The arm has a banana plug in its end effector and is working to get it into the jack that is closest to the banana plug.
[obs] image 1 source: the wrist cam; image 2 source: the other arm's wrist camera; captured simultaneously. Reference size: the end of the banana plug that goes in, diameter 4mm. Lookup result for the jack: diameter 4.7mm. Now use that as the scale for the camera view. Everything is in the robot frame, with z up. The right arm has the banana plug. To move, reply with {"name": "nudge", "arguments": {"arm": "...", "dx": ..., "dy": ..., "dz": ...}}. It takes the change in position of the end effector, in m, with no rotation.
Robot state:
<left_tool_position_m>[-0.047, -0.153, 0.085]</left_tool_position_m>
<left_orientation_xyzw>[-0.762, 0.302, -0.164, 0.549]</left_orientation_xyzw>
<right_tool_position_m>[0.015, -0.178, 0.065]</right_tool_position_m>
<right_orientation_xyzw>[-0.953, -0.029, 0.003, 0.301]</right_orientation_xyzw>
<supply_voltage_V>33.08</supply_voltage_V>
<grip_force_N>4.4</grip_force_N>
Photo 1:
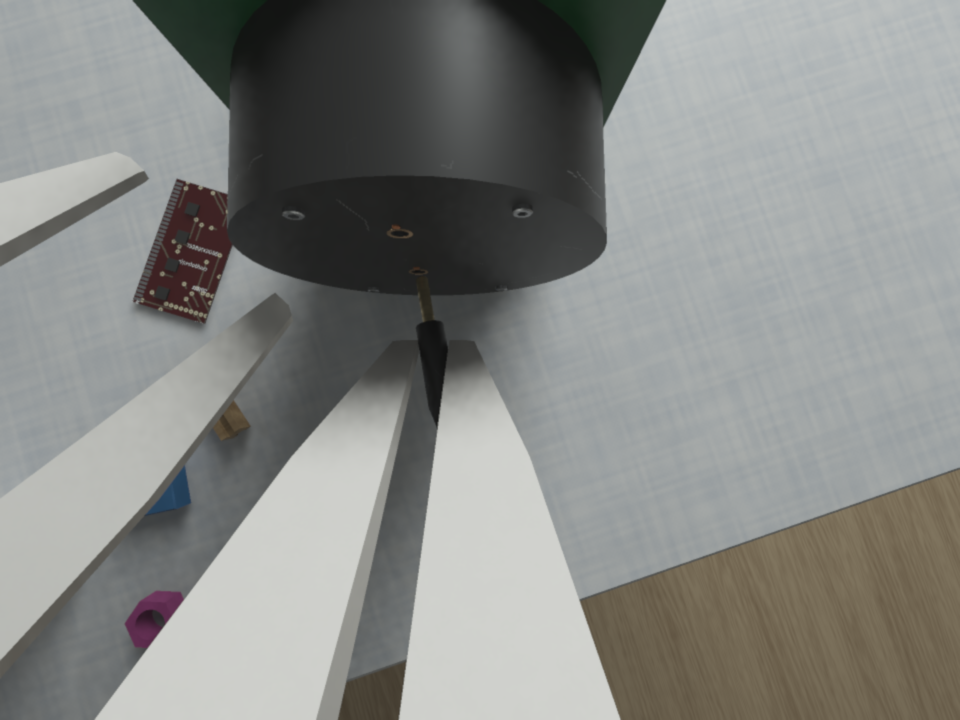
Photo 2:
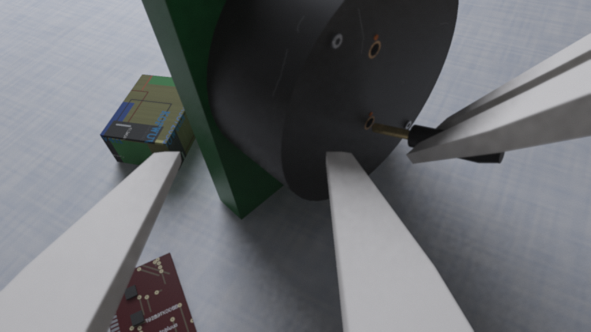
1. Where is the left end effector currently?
[-0.047, -0.153, 0.085]
